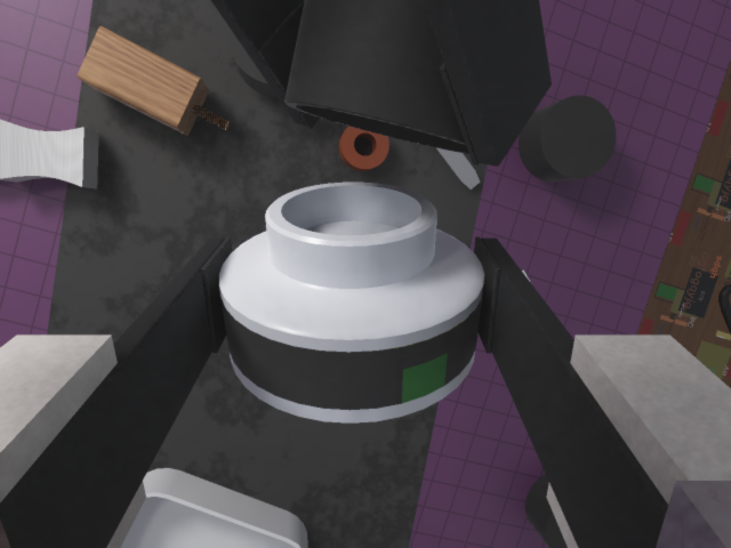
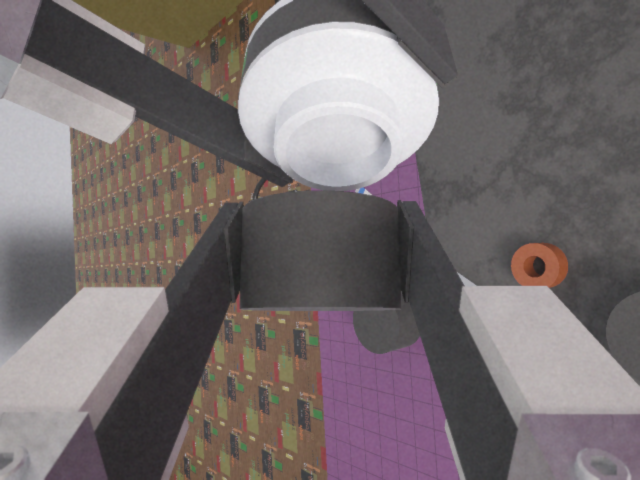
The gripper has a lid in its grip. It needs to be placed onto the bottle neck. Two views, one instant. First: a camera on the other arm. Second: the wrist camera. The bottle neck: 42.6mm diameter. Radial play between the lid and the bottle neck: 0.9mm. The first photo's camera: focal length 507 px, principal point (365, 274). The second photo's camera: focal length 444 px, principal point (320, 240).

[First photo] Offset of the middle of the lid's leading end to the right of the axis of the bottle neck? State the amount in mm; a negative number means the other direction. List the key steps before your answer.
Leading end at (389, 130), bottle neck at (351, 207)
Gap along the axis ≈ 18.6 mm
Pushed straight on, it lands at (387, 206)
Its miss has a component of 35.8 px to the right
Scale that way ≈ 3.99 px/mm
Offset = 35.8 / 3.99 = 9.0 mm
Final answer: 9.0
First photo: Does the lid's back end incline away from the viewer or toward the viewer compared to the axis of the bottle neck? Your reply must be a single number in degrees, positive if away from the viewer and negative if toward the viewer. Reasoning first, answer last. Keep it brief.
If it were straight, the lid would be seen about 78° from end-on
It's seen about 94° from end-on
Its back end leans 94 - 78 = 16° away from the viewer, so its leading end points toward the viewer
Final answer: 16
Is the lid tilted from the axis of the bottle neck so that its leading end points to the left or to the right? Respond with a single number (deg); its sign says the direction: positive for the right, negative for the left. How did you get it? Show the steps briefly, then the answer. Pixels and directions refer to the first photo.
Leading end at (389, 130)
20 mm back along its center line: (410, 41)
If it were straight, that would be at (391, 36)
The difference has a component of 21.4 px to the right
At about 4.54 px/mm, that's 21.4 / 4.54 = 4.7 mm
Its back end leans asin(4.7 / 20) = 14° that way, so its leading end points to the left
Final answer: -14
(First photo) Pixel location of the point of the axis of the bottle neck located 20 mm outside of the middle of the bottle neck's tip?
(350, 125)
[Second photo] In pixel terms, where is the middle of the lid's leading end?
(320, 212)
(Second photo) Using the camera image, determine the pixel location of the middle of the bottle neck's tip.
(338, 153)
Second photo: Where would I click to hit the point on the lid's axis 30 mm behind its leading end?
(320, 306)
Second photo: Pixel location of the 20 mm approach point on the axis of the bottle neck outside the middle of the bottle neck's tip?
(339, 203)
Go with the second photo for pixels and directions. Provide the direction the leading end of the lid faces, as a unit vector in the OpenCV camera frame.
[0.00, -0.98, 0.18]
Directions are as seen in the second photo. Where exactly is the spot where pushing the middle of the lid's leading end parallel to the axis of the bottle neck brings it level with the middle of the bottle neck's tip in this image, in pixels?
(320, 167)
